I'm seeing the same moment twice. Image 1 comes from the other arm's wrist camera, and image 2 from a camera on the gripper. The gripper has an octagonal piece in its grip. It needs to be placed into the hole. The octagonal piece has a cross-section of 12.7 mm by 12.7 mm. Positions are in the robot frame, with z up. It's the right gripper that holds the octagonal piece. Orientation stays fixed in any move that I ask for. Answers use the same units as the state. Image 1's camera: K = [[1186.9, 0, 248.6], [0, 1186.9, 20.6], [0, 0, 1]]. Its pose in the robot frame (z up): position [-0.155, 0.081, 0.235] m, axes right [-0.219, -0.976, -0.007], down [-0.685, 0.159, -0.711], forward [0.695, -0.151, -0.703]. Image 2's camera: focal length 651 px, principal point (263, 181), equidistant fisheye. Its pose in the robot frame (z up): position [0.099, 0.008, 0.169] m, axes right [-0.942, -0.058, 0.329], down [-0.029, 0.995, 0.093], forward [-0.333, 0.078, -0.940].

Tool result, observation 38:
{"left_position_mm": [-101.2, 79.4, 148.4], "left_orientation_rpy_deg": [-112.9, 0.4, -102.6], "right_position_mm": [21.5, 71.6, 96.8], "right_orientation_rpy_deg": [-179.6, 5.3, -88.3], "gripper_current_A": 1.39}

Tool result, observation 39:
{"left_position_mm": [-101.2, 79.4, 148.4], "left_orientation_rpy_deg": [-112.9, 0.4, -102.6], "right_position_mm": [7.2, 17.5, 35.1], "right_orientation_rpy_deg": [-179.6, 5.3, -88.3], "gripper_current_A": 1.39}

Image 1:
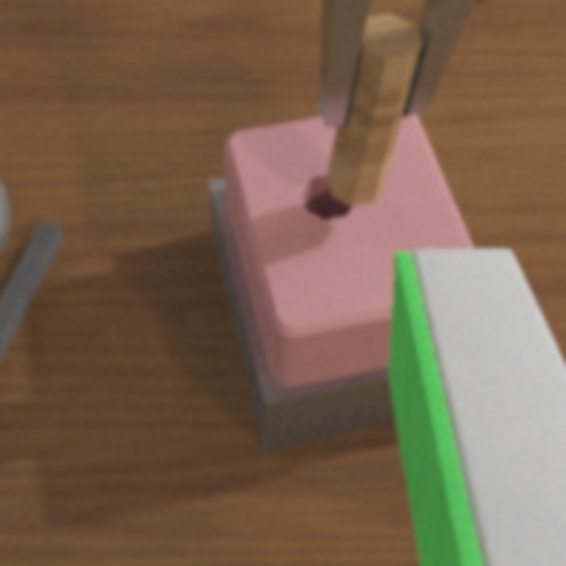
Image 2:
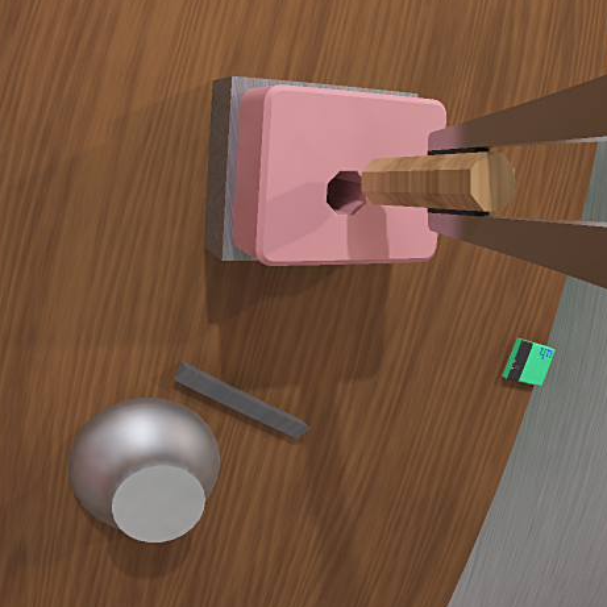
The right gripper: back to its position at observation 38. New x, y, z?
[21.5, 71.6, 96.8]

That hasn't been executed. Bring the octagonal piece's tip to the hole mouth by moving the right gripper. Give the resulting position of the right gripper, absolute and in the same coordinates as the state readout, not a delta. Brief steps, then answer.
Now at [7.2, 17.5, 35.1]
Move by [5.2, 4.5, -10.5]
x: 7.2 + 5.2 = 12.4
y: 17.5 + 4.5 = 22.0
z: 35.1 - 10.5 = 24.6
Final answer: [12.4, 22.0, 24.6]
